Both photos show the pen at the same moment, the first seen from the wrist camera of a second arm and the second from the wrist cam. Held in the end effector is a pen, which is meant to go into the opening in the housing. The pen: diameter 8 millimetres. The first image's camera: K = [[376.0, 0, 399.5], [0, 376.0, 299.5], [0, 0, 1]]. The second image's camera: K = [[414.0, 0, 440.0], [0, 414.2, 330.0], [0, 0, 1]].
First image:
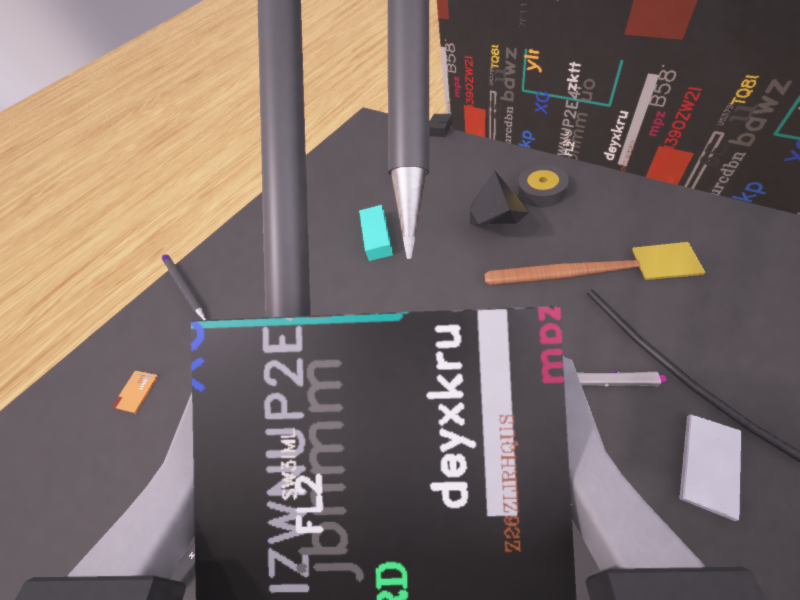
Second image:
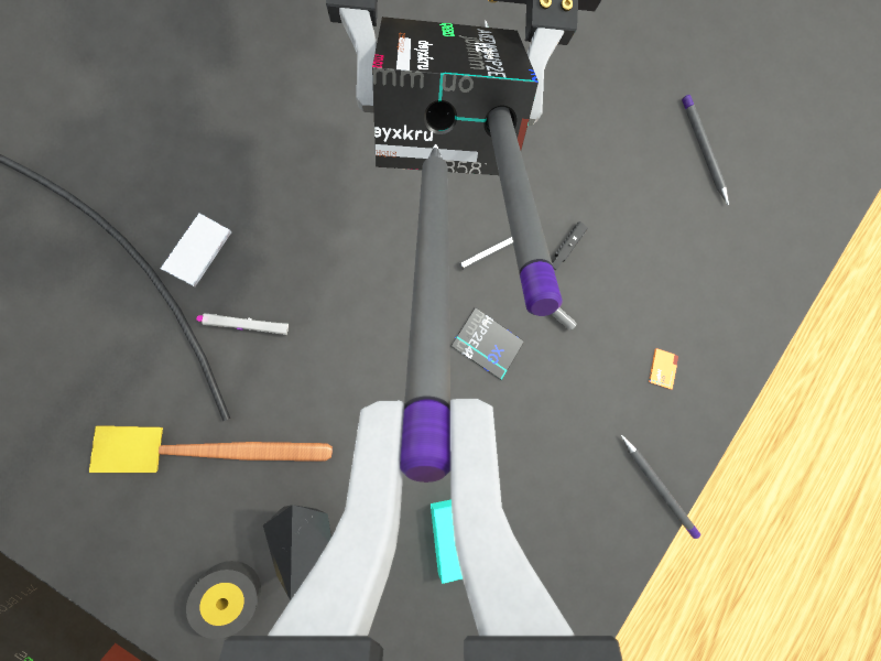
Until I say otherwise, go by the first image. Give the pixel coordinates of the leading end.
[409, 258]
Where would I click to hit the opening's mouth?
[402, 312]
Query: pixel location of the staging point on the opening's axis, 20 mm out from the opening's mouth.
[398, 204]
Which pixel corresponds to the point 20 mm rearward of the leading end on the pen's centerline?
[408, 155]
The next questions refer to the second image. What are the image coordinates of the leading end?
[435, 145]
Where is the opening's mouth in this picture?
[440, 117]
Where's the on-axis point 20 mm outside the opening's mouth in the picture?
[442, 147]
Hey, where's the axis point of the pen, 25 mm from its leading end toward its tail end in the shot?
[434, 181]
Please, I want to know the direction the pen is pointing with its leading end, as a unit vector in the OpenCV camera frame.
[0.01, -0.74, 0.68]
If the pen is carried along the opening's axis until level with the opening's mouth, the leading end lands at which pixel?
[435, 130]
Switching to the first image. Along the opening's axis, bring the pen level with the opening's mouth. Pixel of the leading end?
[411, 312]
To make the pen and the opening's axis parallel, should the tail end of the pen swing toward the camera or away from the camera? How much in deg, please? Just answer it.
away, 4°
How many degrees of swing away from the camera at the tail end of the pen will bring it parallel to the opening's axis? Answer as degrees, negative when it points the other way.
4
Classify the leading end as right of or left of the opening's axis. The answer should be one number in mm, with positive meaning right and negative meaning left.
1.6
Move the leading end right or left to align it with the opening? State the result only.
left
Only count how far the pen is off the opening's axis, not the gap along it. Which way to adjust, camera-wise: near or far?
Near.
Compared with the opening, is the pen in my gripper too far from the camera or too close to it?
It's too far from the camera.
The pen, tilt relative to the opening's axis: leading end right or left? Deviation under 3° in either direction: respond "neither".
neither
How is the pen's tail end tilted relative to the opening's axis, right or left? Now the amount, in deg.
right, 2°
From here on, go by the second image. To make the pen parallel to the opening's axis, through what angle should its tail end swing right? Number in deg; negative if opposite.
2
